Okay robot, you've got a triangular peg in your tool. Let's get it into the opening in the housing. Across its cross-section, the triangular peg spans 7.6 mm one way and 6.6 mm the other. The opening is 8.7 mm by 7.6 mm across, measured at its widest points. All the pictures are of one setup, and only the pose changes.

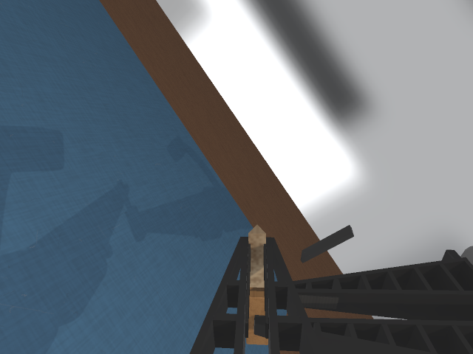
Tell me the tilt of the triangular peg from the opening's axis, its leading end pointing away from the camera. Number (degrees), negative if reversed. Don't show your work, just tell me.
0.0
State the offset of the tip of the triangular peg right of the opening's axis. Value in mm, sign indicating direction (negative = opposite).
-0.3
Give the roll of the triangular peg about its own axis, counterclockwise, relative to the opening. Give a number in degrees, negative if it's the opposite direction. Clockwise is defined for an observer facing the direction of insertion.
0.0
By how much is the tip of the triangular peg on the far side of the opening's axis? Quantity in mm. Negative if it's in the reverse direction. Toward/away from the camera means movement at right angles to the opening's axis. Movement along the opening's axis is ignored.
0.0
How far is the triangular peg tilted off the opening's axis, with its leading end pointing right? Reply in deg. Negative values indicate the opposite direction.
0.0

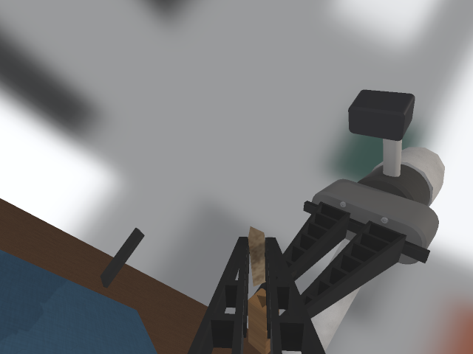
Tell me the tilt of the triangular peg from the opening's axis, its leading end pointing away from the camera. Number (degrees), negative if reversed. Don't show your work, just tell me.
5.3
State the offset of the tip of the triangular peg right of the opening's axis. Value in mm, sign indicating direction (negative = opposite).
-3.0
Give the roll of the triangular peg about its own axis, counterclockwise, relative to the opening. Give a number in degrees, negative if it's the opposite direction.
-25.7
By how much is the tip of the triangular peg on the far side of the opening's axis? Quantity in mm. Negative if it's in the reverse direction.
-2.6
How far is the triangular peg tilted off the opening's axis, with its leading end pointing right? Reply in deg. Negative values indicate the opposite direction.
4.2

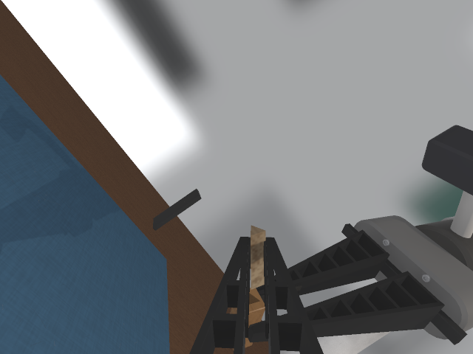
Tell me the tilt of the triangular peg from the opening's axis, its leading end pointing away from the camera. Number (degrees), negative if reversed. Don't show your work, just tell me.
-0.9
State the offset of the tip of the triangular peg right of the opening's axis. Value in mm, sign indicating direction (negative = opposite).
0.0
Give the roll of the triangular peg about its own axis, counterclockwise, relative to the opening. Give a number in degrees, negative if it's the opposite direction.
0.6
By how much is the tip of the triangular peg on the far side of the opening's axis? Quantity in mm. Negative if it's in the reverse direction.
0.0
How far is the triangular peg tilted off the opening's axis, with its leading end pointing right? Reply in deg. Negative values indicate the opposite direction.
12.6

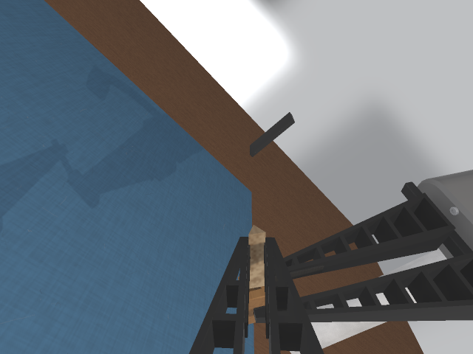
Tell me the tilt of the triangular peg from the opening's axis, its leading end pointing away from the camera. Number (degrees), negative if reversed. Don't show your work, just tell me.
-20.1
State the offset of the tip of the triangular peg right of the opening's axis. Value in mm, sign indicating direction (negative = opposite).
2.0
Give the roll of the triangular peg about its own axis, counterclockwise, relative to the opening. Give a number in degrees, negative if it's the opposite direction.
0.2
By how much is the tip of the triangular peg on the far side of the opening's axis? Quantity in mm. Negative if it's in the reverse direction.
-0.2
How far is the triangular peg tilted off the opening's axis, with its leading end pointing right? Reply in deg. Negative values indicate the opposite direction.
-4.3

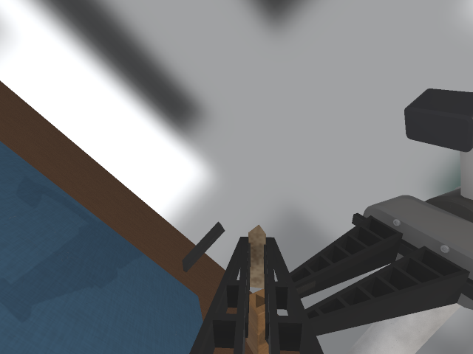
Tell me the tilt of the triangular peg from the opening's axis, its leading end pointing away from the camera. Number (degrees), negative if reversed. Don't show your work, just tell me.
0.4
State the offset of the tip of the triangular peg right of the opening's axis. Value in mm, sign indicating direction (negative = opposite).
-1.4
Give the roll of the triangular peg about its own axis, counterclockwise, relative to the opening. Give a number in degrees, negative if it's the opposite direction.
-38.2
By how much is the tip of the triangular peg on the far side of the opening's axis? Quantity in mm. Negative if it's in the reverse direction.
0.6
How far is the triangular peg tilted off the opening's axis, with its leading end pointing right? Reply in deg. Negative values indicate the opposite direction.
-0.2

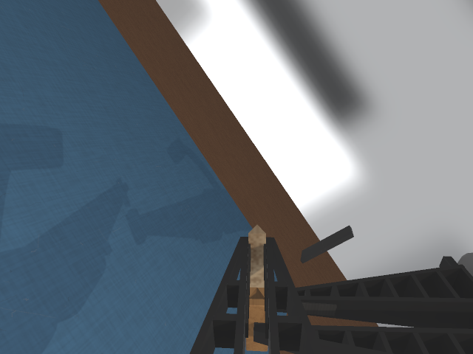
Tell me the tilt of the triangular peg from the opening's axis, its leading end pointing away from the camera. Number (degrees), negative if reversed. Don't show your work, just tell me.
0.0
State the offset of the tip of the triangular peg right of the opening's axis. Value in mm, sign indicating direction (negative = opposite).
0.0
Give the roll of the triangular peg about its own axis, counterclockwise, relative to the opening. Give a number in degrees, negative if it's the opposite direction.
0.0
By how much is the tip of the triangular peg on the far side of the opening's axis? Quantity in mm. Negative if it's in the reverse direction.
0.0
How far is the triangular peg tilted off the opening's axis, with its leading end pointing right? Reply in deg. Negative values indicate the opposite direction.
0.0
